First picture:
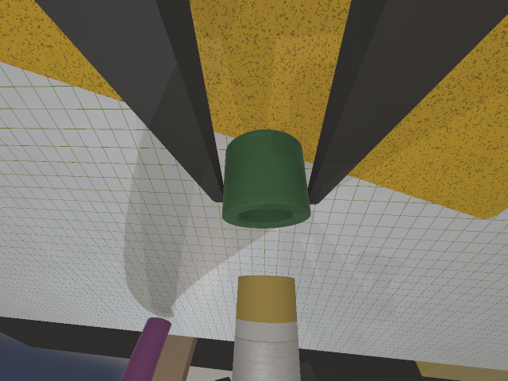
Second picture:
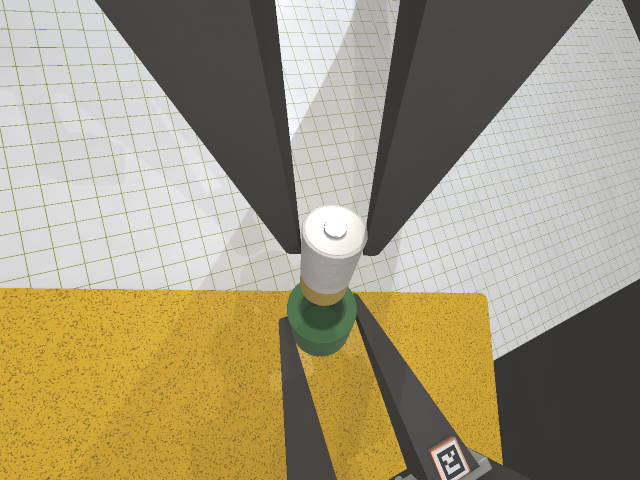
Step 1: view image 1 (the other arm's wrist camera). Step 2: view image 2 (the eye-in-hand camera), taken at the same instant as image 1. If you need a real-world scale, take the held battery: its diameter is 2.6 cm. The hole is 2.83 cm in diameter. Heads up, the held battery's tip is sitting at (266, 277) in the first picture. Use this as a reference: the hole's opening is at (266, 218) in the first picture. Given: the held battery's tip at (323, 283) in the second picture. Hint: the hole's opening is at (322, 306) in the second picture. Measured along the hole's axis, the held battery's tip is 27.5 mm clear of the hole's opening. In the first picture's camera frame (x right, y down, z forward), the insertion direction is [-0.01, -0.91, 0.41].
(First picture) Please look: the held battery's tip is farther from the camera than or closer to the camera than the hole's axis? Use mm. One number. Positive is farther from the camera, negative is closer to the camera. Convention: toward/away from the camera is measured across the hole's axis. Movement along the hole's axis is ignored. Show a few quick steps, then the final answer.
The first picture: leading end at (266, 277), hole at (266, 218)
The second picture: leading end at (323, 283), hole at (322, 306)
Let g be the gap along the axis, d the offset away from the first picture's camera, and s the offset to the right in the first picture
s ≈ -0.9 mm
In the first picture it looks 27.0 mm out along the axis: 0.96 g + 0.27 d = 27.0
In the second picture it looks 12.2 mm out along the axis: 0.37 g + 0.83 d - 0.42 s = 12.2
Solving: g = 27.6 mm, d = 2.0 mm
Answer: 2.0
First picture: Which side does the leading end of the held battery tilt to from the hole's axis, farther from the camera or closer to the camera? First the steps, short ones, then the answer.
If it were straight, the held battery would be seen about 90° from end-on
It's seen about 87° from end-on
Its tail end leans 90 - 87 = 3° closer to the camera, so its leading end points farther from the camera
Answer: Farther
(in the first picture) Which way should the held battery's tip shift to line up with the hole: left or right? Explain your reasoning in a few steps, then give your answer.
Leading end at (266, 277), hole at (266, 218)
Gap along the axis ≈ 27.5 mm
Pushed straight in, it lands at (264, 219)
Its miss has a component of 1.7 px left
Scale that way ≈ 1.93 px/mm
Offset = 1.7 / 1.93 = 0.9 mm
Answer: Right
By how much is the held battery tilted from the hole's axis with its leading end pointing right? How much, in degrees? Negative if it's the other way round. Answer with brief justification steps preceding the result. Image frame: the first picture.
Leading end at (266, 277)
30 mm back along its center line: (266, 359)
If it were straight, that would be at (268, 358)
The difference has a component of 2.9 px left
At about 2.5 px/mm, that's 2.9 / 2.5 = 1.2 mm
Its tail end leans asin(1.2 / 30) = 2° that way, so its leading end points right
Answer: 2
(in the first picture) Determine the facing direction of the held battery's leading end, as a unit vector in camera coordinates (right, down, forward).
[0.03, -0.89, 0.45]
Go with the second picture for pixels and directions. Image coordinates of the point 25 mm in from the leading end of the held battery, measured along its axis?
(328, 260)
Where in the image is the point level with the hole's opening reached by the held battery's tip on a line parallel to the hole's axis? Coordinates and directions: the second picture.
(322, 302)
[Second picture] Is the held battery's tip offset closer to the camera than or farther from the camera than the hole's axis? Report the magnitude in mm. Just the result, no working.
2.3 mm farther
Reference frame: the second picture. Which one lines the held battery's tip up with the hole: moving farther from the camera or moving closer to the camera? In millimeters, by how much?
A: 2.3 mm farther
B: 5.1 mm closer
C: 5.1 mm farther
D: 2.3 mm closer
D
